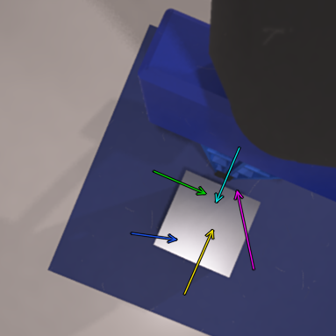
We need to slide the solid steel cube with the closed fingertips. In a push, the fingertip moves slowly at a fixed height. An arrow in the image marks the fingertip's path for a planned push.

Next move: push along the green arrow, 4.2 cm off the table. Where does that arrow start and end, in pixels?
From (153, 171) to (205, 193)

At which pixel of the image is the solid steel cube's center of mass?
(203, 223)

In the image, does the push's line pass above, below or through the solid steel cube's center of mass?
Above it

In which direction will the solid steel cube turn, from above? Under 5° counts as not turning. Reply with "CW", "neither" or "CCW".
CW
